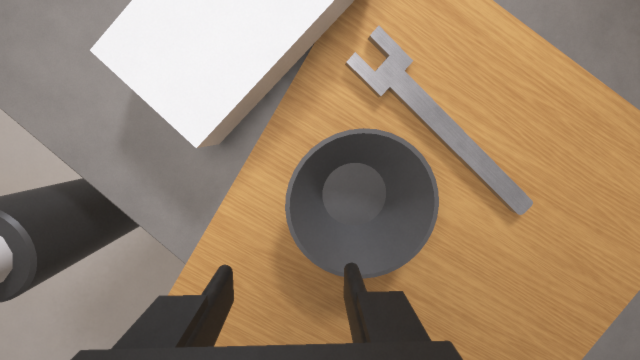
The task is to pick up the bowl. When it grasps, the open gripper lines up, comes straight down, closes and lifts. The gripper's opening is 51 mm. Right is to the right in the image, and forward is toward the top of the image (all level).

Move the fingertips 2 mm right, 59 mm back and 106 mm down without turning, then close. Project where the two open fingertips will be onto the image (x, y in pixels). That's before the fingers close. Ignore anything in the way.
[271, 284] and [330, 282]

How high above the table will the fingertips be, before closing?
29 mm

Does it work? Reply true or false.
false

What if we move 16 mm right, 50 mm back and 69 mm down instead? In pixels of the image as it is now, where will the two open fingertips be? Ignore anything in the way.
[283, 297] and [353, 296]

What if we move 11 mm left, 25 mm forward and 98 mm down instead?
[250, 188] and [315, 188]

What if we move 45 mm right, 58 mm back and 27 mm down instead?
[326, 349] and [411, 347]

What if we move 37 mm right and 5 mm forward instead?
[313, 271] and [421, 269]

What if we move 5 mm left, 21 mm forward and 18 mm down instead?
[232, 228] and [331, 227]

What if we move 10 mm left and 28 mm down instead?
[229, 257] and [320, 256]

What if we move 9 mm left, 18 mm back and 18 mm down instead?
[226, 296] and [321, 294]
